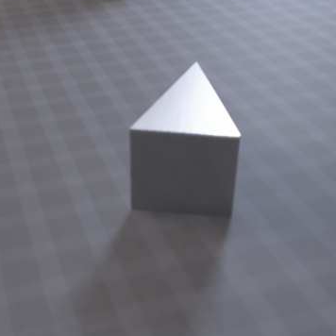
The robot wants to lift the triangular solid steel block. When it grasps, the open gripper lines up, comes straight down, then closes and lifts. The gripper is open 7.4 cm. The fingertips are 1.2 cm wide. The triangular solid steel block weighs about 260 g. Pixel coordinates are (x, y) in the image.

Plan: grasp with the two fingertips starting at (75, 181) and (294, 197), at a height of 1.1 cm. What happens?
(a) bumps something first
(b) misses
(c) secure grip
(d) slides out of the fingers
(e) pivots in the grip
c
